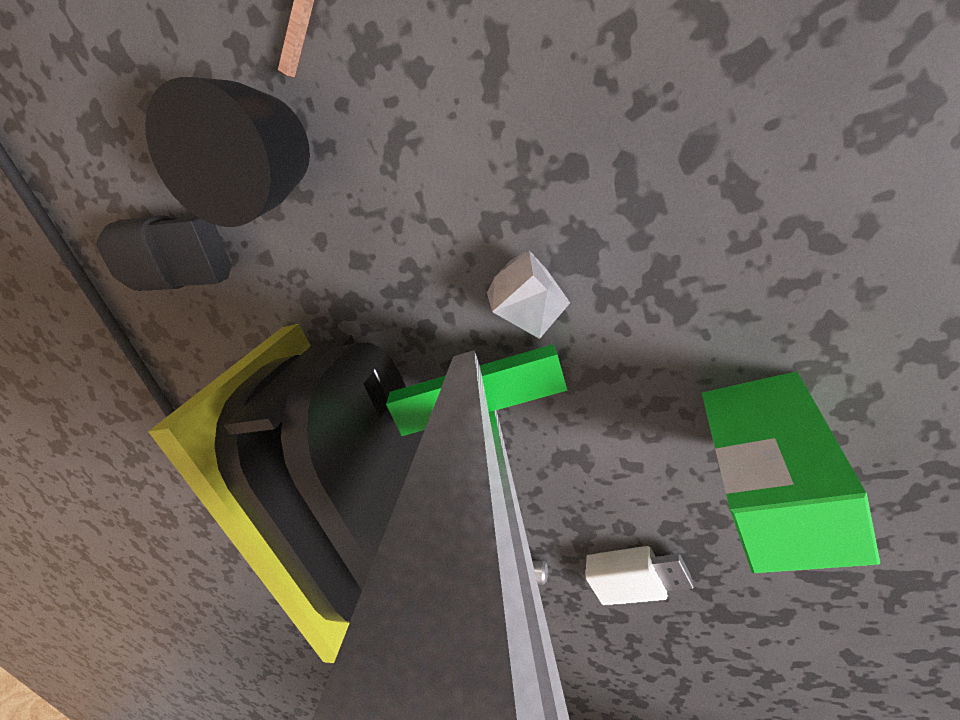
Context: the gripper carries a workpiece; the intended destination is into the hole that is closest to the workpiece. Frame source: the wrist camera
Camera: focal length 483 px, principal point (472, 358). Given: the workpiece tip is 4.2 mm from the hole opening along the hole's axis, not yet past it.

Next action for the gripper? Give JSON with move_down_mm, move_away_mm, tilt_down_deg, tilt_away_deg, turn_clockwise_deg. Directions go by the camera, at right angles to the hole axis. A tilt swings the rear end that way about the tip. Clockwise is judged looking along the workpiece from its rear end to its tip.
{"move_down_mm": -6.2, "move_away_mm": -1.5, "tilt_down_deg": 8, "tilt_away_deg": -13, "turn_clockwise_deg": 0}
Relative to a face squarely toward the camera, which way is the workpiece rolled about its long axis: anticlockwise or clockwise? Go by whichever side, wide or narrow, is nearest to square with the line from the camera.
Anticlockwise
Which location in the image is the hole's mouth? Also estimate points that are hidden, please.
(377, 394)
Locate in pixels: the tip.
(395, 413)
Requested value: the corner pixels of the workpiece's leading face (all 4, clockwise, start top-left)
(389, 391), (404, 423), (401, 436), (386, 404)
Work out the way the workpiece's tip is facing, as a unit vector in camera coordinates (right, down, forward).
[-0.95, 0.28, 0.15]
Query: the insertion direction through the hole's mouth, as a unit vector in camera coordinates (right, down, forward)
[-0.91, 0.15, 0.38]
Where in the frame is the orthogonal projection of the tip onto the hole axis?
(390, 392)
